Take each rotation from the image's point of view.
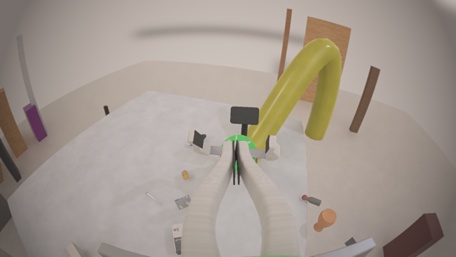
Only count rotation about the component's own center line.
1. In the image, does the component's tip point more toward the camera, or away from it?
Away
